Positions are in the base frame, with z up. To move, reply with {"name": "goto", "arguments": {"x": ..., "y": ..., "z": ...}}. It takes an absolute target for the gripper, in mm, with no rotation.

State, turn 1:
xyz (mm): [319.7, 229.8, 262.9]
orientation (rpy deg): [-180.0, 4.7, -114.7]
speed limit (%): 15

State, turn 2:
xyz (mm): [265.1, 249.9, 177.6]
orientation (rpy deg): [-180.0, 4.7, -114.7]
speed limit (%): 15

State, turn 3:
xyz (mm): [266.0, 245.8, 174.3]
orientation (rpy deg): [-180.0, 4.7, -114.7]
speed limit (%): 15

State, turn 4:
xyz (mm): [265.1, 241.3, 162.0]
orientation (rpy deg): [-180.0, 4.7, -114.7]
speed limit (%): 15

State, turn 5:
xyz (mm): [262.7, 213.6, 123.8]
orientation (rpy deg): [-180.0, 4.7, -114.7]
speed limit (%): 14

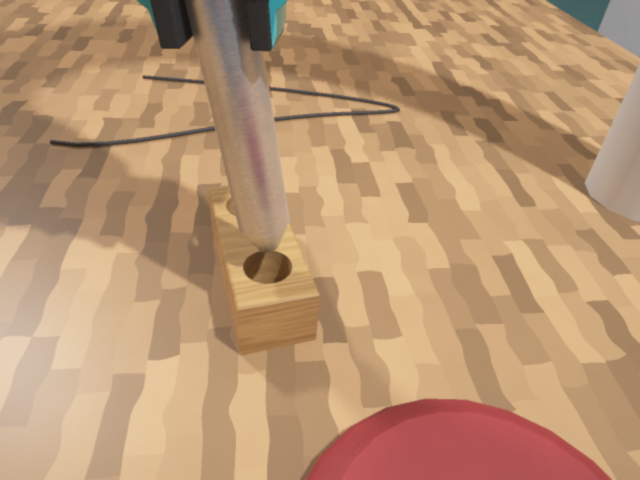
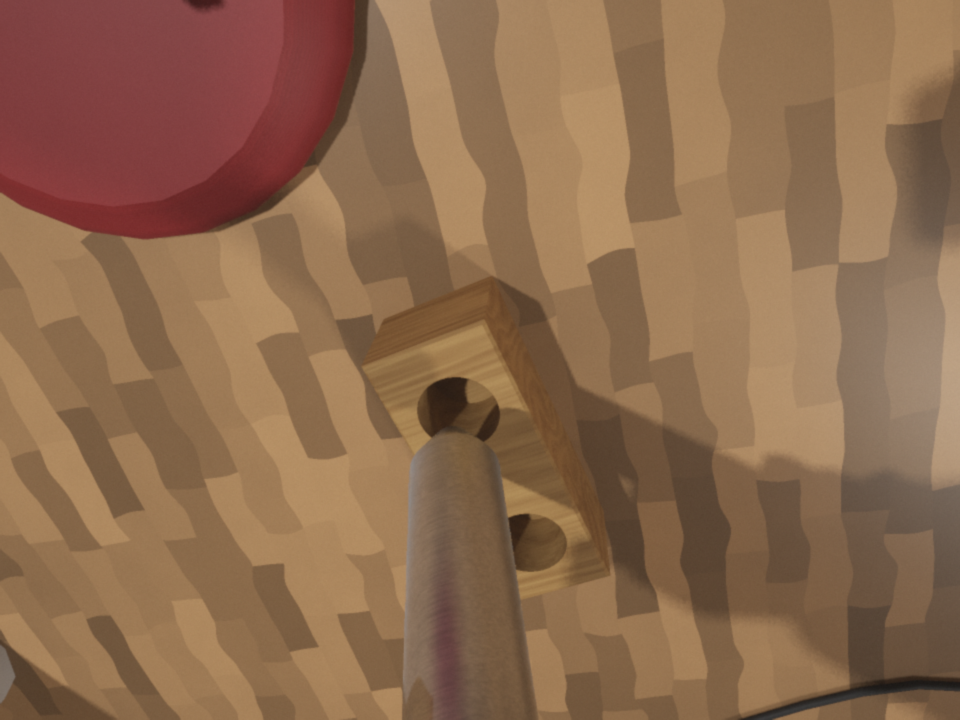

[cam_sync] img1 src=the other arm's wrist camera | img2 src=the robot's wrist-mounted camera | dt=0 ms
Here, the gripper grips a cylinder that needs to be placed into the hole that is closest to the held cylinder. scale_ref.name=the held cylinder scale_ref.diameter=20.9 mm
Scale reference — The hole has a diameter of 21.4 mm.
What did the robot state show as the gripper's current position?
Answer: [262.7, 213.6, 123.8]

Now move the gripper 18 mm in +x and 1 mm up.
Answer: {"name": "goto", "arguments": {"x": 280.7, "y": 213.6, "z": 124.8}}

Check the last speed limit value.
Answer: 14%

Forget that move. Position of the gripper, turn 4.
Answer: [265.1, 241.3, 162.0]
